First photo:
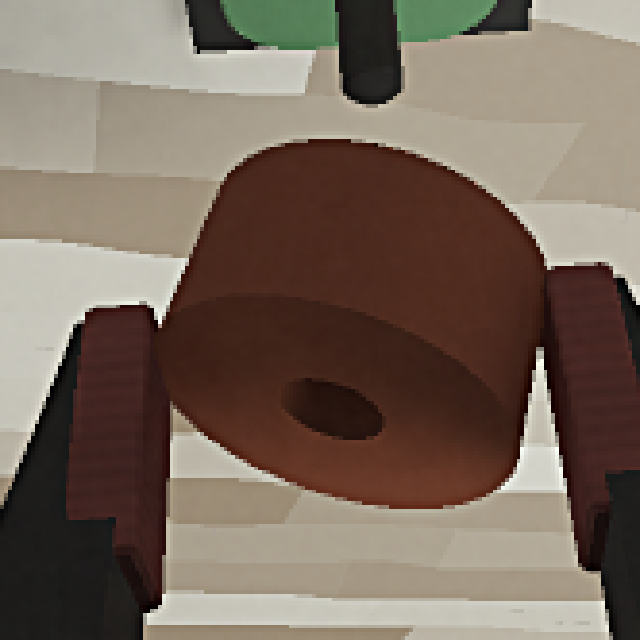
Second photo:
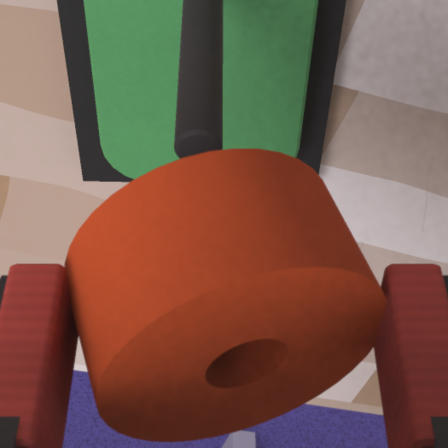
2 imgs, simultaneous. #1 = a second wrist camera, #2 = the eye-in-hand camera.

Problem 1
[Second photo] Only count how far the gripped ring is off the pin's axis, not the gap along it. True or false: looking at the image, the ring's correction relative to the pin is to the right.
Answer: False

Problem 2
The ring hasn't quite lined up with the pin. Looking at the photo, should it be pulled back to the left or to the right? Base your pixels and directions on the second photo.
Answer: It should be pulled back to the left.

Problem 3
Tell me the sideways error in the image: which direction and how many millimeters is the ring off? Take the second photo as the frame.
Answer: Right, 0.8 mm

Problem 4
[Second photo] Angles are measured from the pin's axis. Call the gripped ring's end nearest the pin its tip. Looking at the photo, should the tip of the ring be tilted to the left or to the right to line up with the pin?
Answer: To the right.

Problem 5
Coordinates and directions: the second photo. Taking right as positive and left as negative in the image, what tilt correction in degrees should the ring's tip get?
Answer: 18°

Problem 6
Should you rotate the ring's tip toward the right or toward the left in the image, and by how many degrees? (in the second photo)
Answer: Toward the right, 18°

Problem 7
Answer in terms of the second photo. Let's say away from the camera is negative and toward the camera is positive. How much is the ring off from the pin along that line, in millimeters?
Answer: +1.9 mm

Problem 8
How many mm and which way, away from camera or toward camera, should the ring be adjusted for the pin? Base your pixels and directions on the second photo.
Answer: 1.9 mm away from the camera.

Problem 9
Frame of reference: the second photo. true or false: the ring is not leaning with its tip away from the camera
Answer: true
